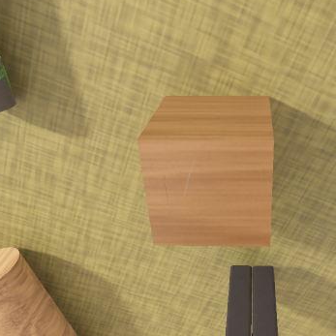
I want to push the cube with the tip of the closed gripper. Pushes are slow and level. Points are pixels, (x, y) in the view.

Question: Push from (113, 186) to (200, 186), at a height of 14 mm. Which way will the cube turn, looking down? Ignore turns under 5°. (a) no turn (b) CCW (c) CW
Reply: b
